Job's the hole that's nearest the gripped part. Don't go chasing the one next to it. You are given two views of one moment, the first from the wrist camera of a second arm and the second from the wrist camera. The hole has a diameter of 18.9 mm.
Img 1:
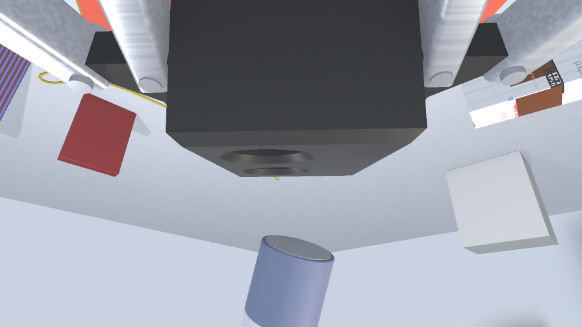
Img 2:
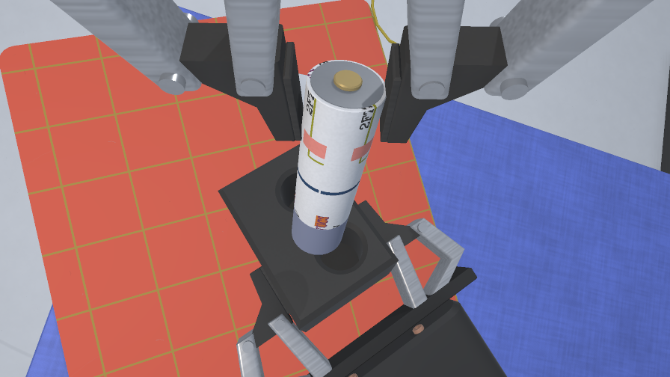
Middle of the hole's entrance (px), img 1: (267, 157)
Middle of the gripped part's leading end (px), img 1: (298, 246)
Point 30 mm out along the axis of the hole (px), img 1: (267, 288)
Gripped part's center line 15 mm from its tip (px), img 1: (283, 305)
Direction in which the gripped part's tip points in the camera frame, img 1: [0.24, -0.97, 0.00]
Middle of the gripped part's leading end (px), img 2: (317, 232)
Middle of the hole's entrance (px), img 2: (340, 246)
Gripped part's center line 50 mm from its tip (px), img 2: (337, 132)
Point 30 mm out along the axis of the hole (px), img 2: (341, 224)
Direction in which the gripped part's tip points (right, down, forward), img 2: [-0.14, 0.60, 0.79]
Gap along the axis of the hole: 21.4 mm
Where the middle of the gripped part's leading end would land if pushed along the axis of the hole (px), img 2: (319, 246)
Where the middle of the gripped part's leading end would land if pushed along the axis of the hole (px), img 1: (297, 159)
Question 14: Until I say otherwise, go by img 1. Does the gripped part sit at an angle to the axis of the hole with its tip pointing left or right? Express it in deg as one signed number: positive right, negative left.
15
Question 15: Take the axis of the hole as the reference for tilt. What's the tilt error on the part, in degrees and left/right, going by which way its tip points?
15° right
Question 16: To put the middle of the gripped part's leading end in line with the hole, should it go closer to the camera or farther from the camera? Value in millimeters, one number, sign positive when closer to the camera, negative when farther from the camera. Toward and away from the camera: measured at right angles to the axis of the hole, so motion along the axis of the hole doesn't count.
4.3
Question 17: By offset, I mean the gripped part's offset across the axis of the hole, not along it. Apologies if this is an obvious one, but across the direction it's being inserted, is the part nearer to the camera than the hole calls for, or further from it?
further
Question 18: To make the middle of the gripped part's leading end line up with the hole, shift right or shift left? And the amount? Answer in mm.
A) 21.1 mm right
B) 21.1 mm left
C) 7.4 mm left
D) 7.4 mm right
C
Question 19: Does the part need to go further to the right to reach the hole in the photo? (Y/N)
N
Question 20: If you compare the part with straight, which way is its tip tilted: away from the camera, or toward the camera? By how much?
Toward the camera, 8 degrees
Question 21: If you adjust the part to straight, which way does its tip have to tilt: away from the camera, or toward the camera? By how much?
Away from the camera, 8 degrees
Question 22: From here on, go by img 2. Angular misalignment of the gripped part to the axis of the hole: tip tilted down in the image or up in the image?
Down
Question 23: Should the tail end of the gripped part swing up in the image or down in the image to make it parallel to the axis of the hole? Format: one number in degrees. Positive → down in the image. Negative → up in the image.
14
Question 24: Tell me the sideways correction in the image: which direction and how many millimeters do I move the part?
Right, 8.5 mm
